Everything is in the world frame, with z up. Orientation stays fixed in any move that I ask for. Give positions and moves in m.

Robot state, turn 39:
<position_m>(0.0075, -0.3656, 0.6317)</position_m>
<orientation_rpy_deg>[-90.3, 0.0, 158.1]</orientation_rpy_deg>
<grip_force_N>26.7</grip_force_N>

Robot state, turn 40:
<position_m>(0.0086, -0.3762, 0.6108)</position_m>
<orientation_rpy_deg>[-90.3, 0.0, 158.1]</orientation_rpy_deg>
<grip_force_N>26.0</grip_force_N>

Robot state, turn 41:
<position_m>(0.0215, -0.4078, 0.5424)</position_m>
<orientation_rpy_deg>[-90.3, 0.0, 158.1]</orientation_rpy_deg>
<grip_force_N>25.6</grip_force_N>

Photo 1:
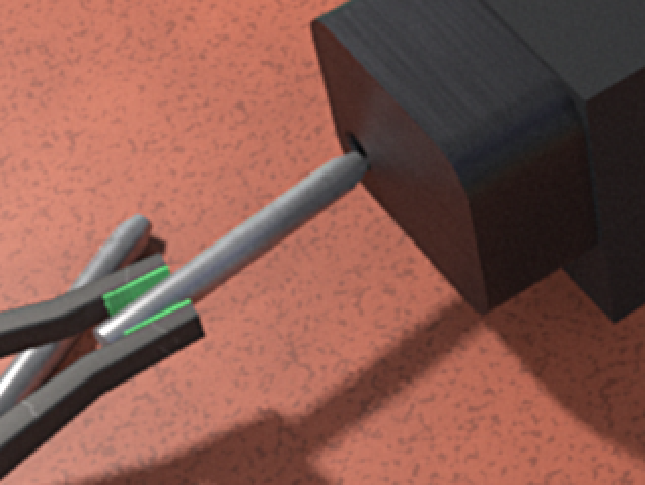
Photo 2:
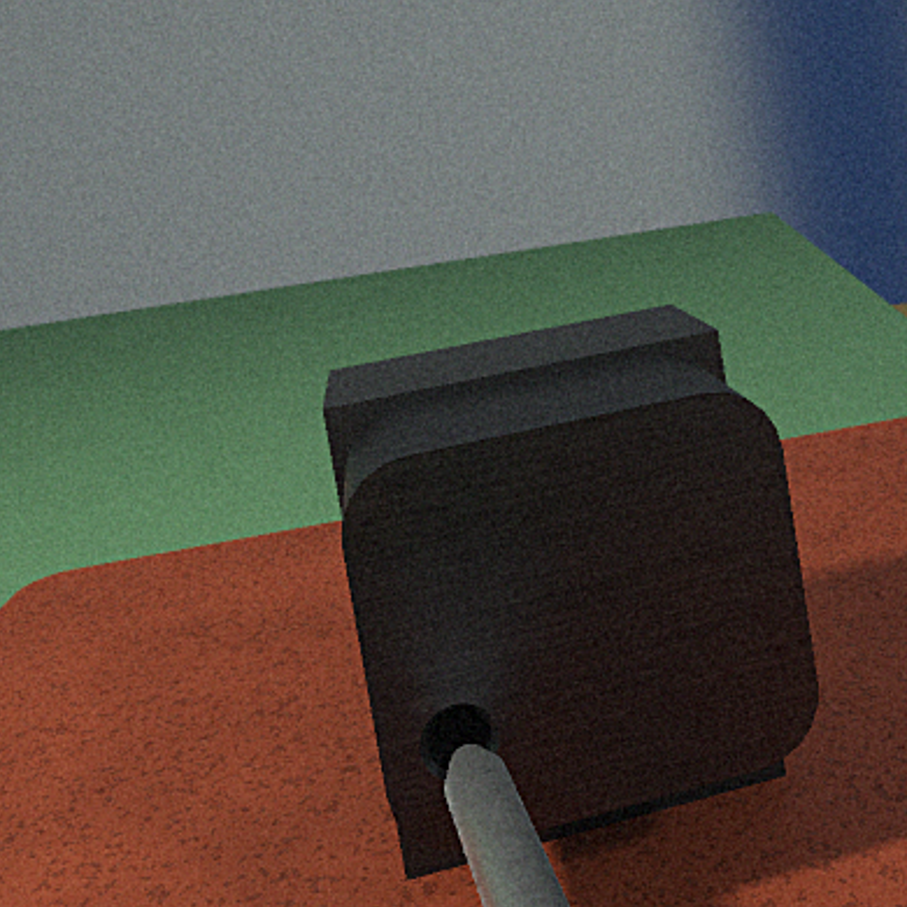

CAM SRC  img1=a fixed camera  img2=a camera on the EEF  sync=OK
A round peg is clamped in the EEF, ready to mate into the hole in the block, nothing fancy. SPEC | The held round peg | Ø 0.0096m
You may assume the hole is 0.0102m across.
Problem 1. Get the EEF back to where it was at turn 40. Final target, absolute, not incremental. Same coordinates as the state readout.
(0.0086, -0.3762, 0.6108)
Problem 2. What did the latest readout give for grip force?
25.6 N
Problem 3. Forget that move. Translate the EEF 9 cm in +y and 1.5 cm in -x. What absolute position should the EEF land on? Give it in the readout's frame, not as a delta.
(0.0065, -0.3178, 0.5424)
